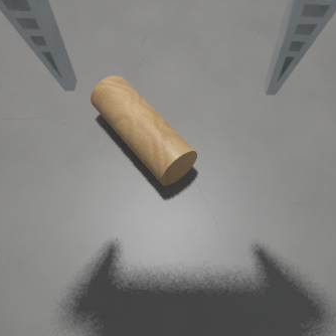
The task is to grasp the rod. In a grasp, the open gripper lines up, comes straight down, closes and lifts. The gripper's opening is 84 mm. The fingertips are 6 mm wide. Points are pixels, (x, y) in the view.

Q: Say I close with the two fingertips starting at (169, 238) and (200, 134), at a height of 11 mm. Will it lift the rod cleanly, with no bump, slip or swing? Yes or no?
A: No
